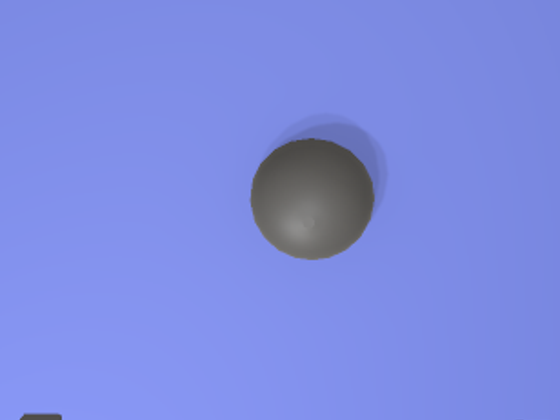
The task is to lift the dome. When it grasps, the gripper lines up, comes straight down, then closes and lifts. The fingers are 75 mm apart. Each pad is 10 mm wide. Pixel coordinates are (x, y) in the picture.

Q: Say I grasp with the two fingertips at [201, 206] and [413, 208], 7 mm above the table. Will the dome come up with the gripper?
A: Yes.
